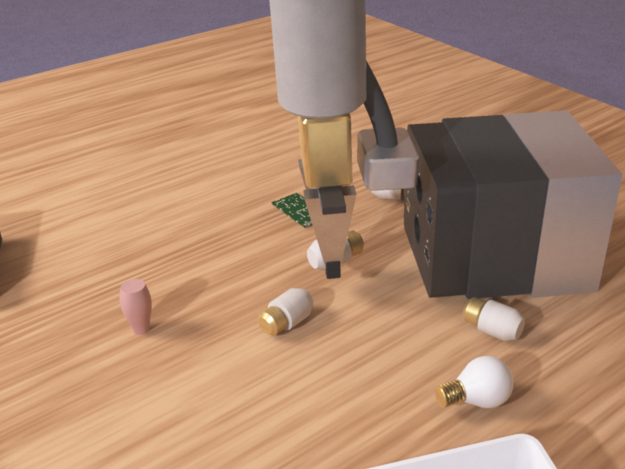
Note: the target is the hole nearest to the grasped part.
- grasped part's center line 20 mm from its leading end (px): (335, 249)
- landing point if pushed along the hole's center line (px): (420, 236)
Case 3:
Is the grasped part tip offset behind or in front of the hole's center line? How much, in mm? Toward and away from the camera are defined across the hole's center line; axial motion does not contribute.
Unclear from this view: somewhere between 17.0 mm in front and 1.0 mm in front. I'd look again from closer, or from another side.
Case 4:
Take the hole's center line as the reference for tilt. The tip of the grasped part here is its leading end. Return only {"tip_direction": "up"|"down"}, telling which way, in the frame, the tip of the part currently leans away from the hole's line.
{"tip_direction": "up"}
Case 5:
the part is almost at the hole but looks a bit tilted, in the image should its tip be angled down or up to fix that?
its tip should be angled down.
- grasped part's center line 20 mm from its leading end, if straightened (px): (331, 243)
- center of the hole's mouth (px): (417, 229)
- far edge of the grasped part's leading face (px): (355, 242)
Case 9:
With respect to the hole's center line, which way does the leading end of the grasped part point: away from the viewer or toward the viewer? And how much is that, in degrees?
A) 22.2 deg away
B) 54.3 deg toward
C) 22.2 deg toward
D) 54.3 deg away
A
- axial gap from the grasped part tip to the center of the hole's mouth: 44.7 mm
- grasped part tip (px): (359, 240)
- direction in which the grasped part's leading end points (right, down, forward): [0.83, -0.31, 0.47]
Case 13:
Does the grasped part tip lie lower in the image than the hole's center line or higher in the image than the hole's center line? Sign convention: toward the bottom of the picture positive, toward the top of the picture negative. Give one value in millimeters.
5.2
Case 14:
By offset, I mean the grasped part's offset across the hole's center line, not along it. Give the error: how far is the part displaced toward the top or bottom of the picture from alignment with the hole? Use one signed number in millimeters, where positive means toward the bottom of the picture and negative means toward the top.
+5.2 mm
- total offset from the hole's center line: 10.7 mm
